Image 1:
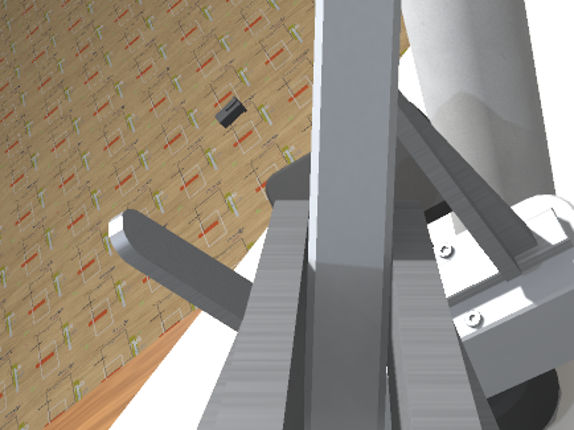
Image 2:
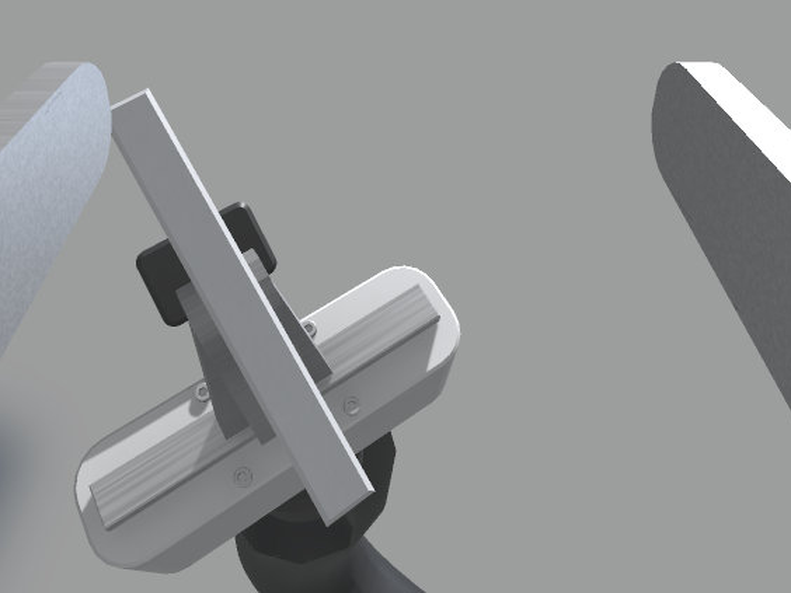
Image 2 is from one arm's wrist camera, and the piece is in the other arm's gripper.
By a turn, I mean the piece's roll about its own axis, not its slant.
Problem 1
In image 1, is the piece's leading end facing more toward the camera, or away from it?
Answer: away
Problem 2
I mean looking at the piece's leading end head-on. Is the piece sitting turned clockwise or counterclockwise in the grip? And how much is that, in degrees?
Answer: counterclockwise, 2°
